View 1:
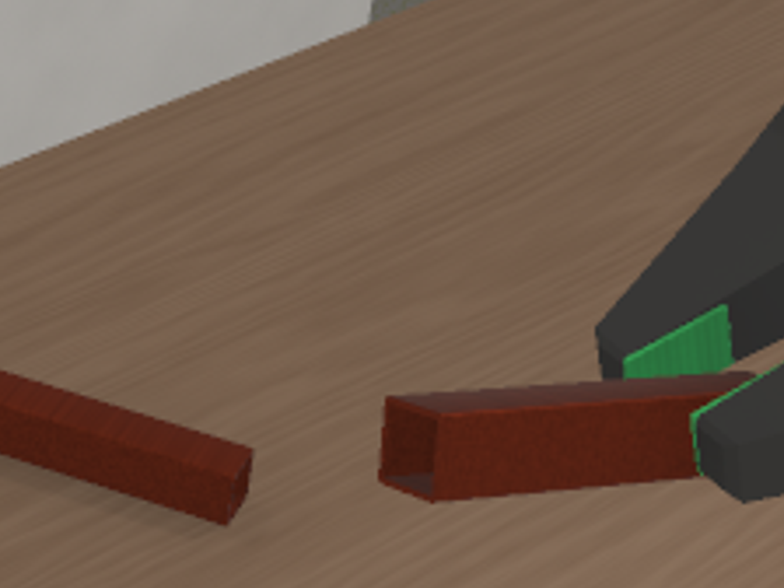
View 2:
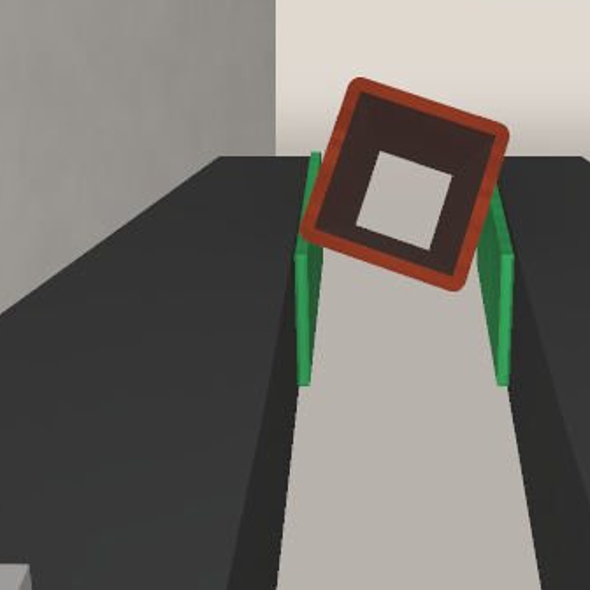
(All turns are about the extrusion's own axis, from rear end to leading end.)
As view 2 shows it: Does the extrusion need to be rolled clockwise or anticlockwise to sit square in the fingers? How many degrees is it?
anticlockwise, 19°
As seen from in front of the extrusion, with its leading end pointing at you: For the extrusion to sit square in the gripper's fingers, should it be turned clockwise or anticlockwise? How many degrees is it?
clockwise, 19°
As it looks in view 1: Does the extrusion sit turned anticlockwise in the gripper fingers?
yes
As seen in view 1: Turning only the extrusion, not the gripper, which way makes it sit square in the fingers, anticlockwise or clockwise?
clockwise
